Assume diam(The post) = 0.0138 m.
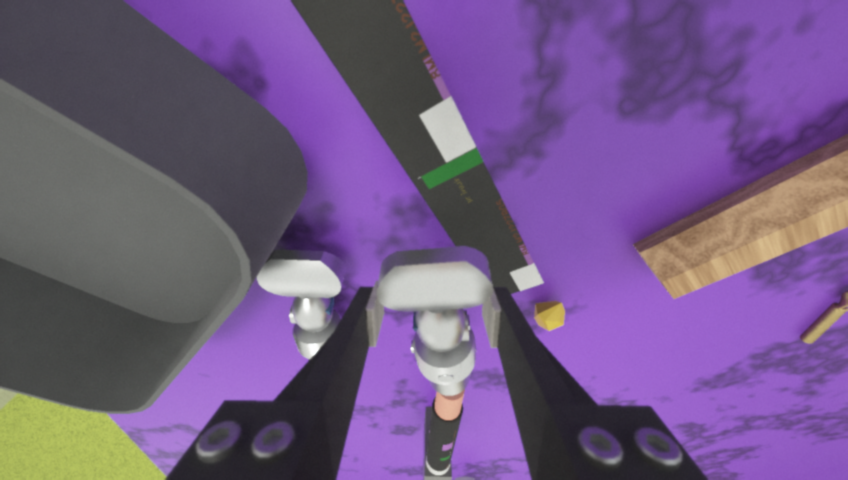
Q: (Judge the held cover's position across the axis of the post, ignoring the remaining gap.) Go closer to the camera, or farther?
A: Farther.
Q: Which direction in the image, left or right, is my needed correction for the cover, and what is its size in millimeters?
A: Right, 2.0 mm
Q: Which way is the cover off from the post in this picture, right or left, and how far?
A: Left, 2.0 mm
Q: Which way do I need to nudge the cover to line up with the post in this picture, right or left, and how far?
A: Right, 2.0 mm
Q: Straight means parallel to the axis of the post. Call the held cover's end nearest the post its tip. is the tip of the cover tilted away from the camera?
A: yes
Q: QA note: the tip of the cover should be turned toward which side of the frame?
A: Left
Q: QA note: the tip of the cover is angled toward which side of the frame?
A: Right
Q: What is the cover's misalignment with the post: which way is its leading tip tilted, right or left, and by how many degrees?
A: Right, 8 degrees
